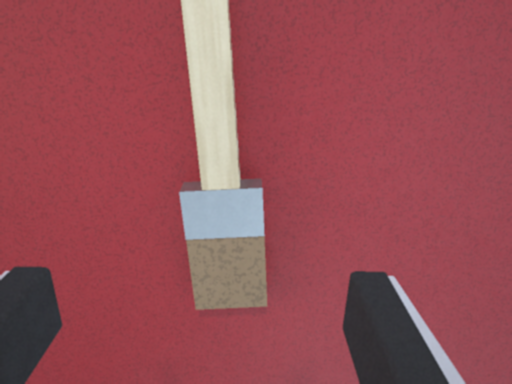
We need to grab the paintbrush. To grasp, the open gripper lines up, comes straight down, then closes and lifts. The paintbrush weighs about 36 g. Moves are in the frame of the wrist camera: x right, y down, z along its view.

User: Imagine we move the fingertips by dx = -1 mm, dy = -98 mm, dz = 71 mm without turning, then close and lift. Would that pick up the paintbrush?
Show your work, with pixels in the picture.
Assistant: Open fingertips: [145, 15] and [302, 19]
Their height above the table: 3 mm
Way in: clear.
The fingers overlap it by 9 mm from their tips.
Width at the pads: 18 mm
Once gripped, the pads press on it head-on.
Weight: about 36 g
Center of mass: [222, 192], 79 mm horizontally from the middle of where it's gripped
The pads can hold that.
Answer: Yes
